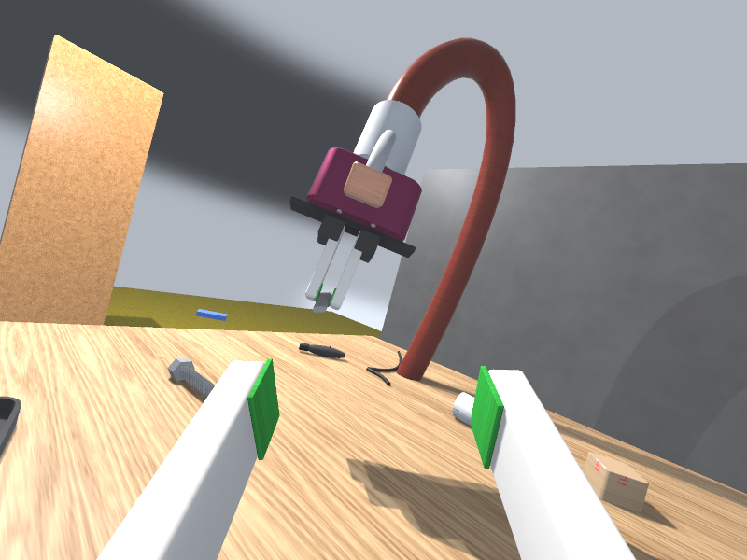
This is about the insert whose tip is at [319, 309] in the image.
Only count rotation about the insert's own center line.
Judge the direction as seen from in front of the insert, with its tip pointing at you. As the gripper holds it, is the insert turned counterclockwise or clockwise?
counterclockwise

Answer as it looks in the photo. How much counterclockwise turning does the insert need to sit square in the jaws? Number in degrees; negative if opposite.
-27.5
